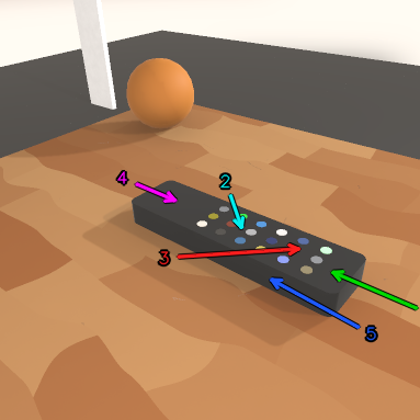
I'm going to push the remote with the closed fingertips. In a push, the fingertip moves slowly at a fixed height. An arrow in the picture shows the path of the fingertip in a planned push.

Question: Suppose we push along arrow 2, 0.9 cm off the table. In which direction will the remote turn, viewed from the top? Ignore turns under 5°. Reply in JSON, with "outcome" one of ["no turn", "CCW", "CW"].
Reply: {"outcome": "no turn"}
